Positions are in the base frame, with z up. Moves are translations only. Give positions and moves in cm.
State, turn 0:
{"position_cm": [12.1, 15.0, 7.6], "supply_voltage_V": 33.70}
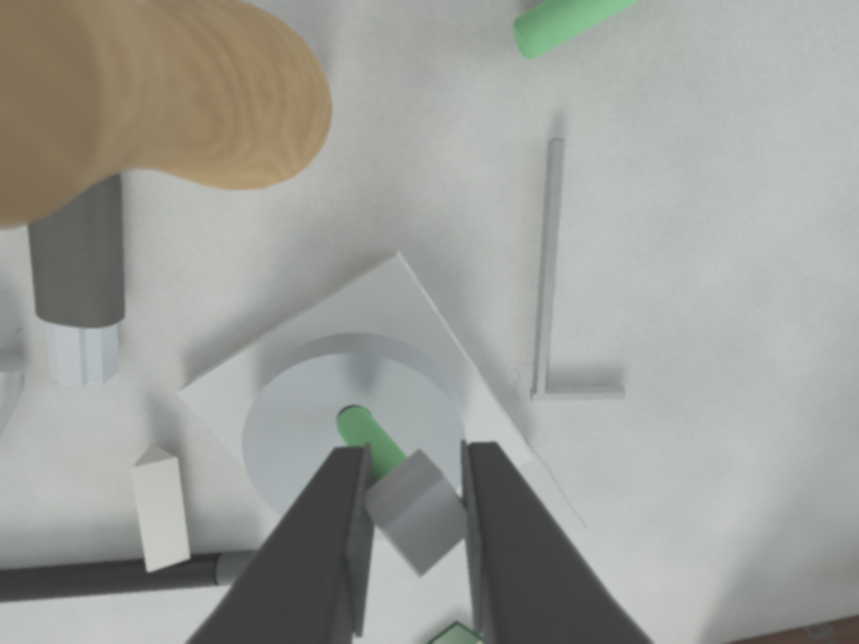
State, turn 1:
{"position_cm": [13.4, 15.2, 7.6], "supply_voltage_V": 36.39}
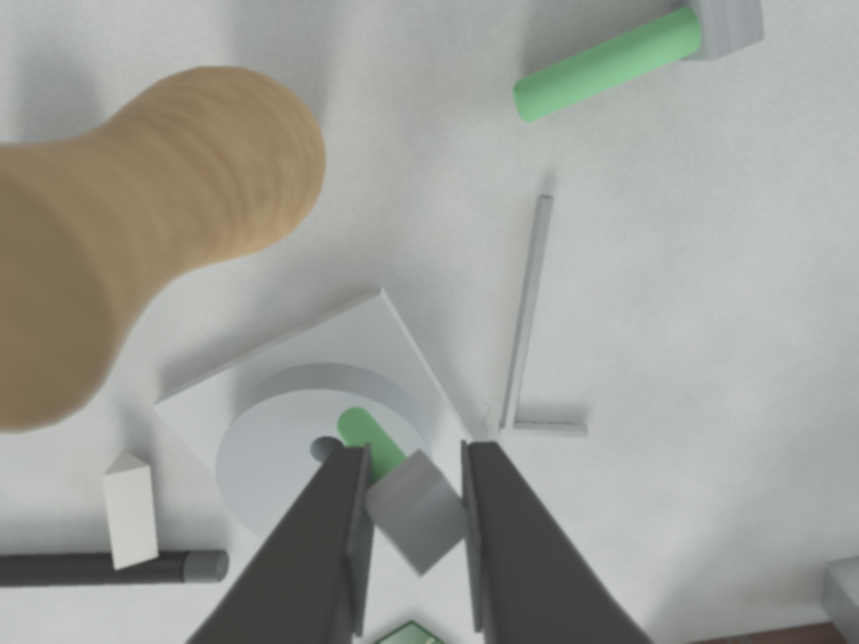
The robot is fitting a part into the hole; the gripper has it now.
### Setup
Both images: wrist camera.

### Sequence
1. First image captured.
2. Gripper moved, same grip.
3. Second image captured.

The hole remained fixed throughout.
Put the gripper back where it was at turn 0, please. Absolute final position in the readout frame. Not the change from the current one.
[12.1, 15.0, 7.6]
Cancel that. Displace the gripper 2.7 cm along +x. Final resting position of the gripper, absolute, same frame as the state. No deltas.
[16.1, 15.2, 7.6]
